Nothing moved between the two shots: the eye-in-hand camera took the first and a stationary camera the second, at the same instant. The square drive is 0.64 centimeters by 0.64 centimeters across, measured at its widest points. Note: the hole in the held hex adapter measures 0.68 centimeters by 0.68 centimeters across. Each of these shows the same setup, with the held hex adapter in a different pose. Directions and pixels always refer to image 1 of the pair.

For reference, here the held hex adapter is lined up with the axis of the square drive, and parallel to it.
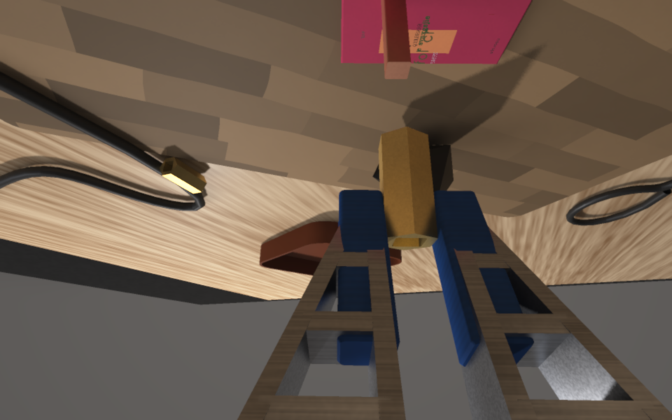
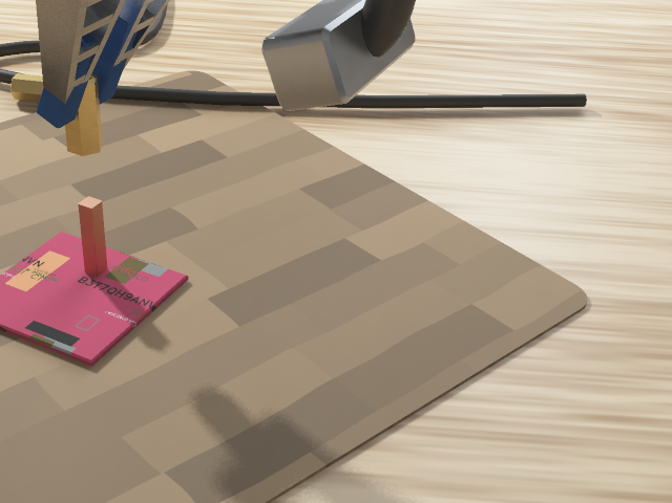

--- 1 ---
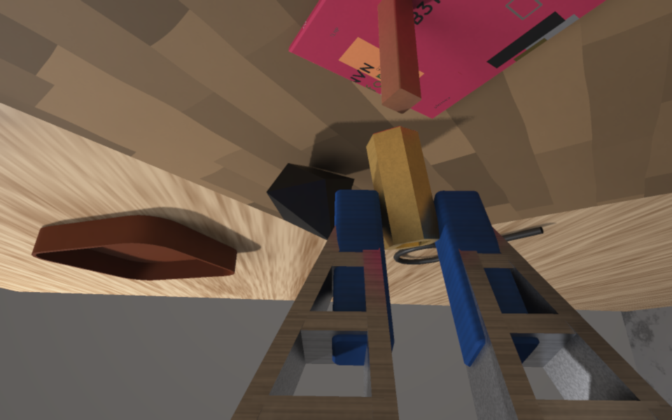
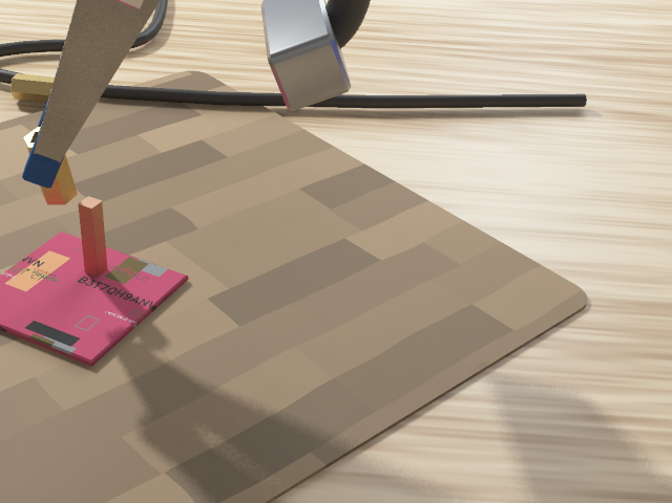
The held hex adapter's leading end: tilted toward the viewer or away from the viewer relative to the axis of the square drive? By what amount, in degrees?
9° toward

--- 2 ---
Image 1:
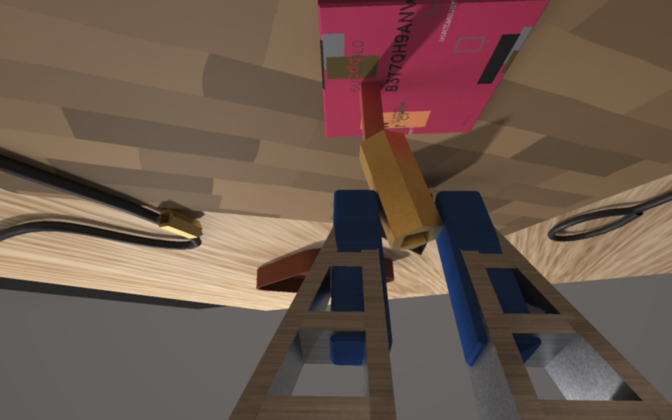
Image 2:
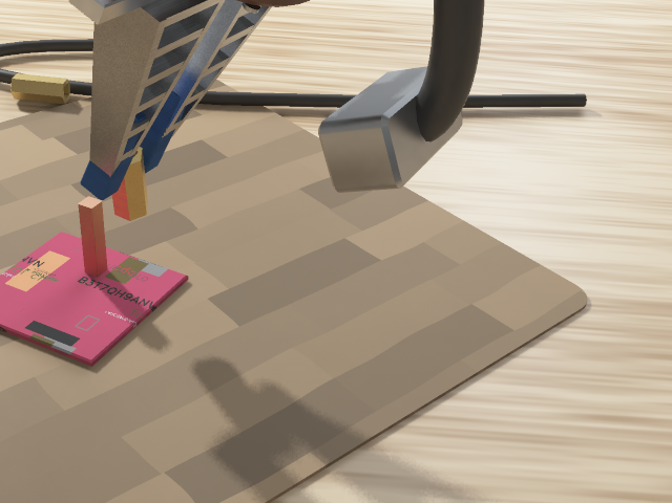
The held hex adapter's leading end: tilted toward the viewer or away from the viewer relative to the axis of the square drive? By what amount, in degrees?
4° away

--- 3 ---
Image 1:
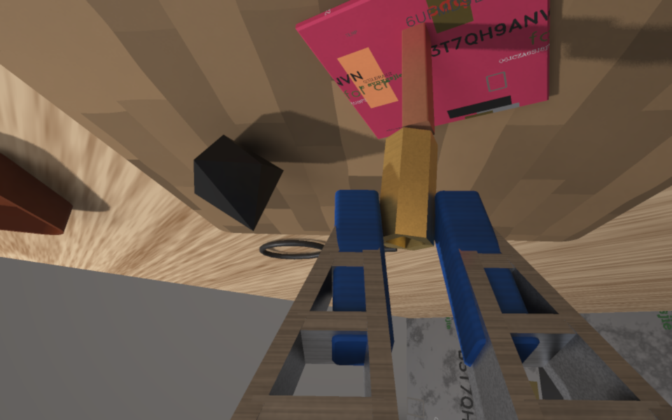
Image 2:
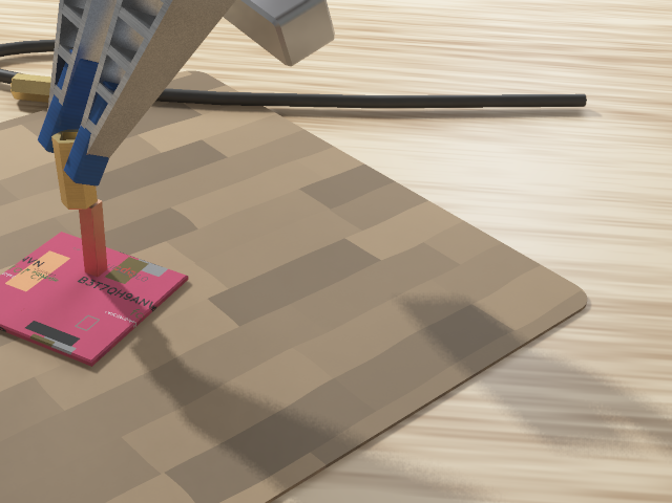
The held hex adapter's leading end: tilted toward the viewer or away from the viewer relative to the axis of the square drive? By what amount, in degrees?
0°

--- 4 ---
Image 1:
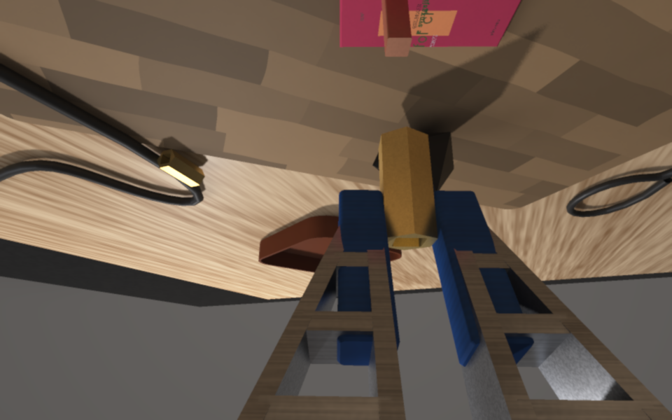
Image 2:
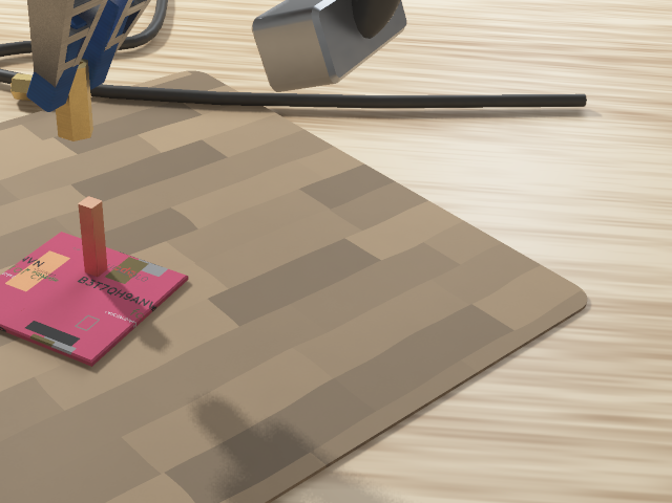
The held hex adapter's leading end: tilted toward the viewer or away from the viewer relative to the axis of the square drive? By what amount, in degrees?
0°

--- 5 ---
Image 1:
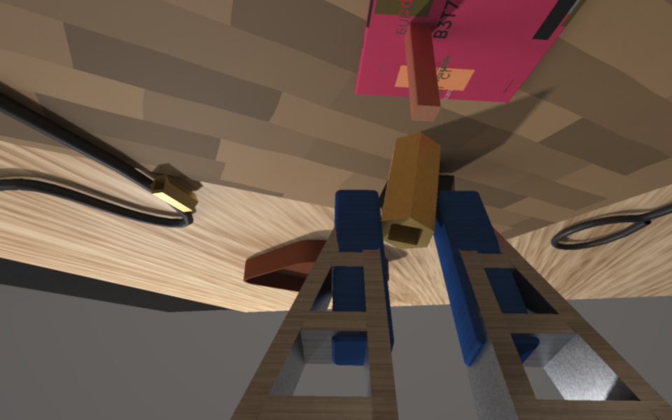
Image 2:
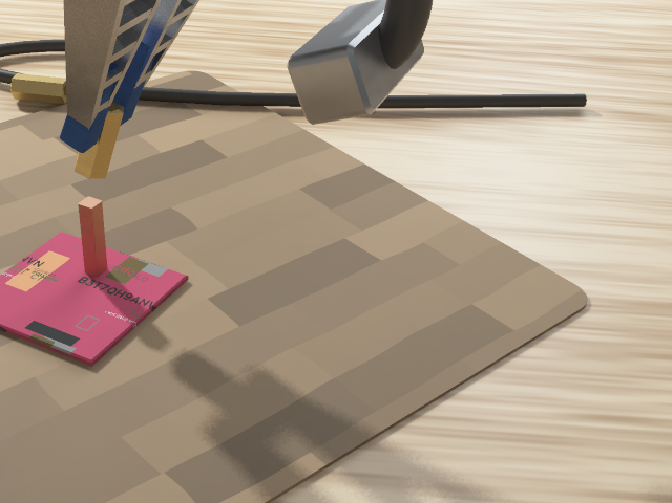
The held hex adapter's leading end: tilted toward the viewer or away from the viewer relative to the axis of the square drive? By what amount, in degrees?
16° away
